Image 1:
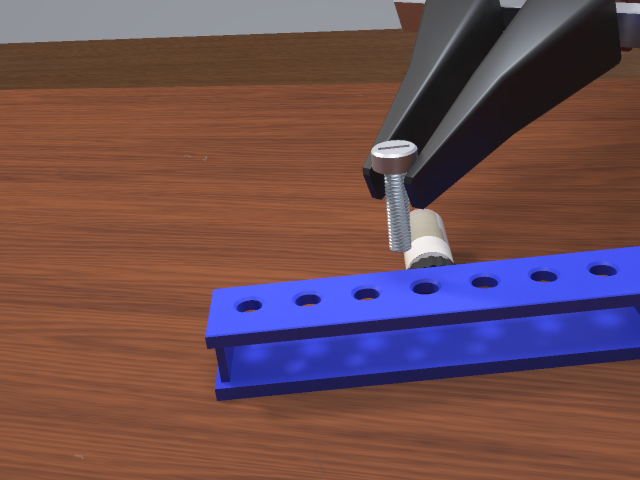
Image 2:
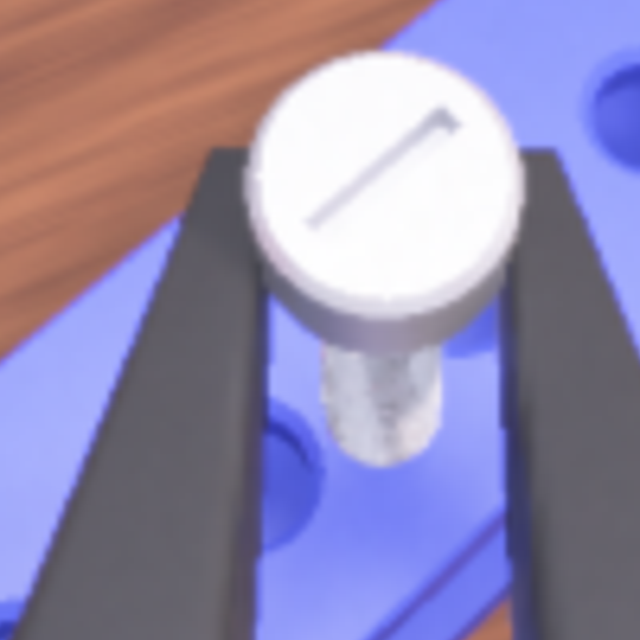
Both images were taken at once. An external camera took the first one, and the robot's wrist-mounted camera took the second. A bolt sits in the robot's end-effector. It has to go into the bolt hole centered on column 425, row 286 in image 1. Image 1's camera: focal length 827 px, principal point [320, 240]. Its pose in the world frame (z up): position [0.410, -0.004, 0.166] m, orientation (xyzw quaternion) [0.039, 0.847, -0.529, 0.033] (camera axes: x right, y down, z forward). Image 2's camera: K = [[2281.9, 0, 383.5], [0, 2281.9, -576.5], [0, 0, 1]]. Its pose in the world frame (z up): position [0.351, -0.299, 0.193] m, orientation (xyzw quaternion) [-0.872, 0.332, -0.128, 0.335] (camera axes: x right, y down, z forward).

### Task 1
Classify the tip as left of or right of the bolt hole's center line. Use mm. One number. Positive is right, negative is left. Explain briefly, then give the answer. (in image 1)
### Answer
Tip at [400, 247], bolt hole at [425, 286]
Gap along the axis ≈ 12.8 mm
Pushed straight in, it lands at [402, 280]
Its miss has a component of 22.5 px left
Scale that way ≈ 2.87 px/mm
Offset = 22.5 / 2.87 = 7.8 mm
Final answer: -7.8
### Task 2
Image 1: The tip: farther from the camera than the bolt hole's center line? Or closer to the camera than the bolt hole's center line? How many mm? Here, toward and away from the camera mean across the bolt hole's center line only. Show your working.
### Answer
Image 1: tip at [400, 247], bolt hole at [425, 286]
Image 2: tip at [380, 408], bolt hole at [247, 474]
Let g be the gap along the axis, d the offset away from image 1's camera, and s the offset to the right in image 1
s ≈ -7.8 mm
In image 1 it looks 13.7 mm out along the axis: 0.87 g + 0.5 d + 0.01 s = 13.7
In image 2 it looks 2.4 mm out along the axis: 0.3 g - 0.86 d - 0.41 s = 2.4
Solving: g = 12.7 mm, d = 5.4 mm
Final answer: 5.4 mm farther
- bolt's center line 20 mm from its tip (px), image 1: [397, 194]
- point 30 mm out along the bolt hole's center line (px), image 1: [421, 207]
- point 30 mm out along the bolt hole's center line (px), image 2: [225, 313]
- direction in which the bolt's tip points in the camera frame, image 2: [-0.01, 0.67, 0.74]
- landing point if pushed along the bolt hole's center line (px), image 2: [380, 471]
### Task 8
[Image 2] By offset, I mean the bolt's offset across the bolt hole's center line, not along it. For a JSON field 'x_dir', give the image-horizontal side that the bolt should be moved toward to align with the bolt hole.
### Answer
left
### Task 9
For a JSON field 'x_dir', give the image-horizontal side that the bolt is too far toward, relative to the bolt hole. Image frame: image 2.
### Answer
right
